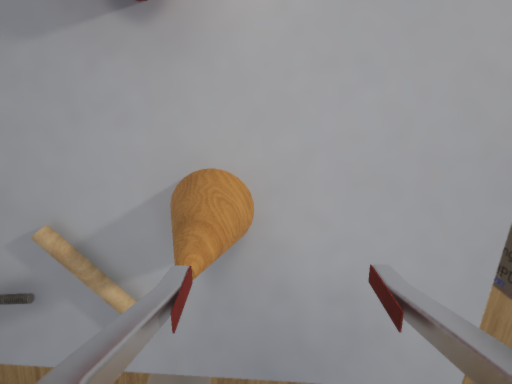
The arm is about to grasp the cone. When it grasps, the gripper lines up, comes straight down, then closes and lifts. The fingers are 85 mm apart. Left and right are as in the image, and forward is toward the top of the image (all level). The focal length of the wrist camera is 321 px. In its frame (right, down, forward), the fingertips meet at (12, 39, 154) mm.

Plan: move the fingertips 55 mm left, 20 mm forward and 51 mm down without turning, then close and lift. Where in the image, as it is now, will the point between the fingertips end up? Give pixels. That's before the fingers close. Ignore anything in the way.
(186, 200)

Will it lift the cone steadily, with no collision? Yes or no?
No

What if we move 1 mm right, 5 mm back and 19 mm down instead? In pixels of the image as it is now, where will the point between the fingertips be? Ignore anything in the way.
(279, 264)

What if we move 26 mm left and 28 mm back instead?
(228, 322)

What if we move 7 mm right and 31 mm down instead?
(289, 245)

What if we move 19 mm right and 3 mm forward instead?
(319, 268)
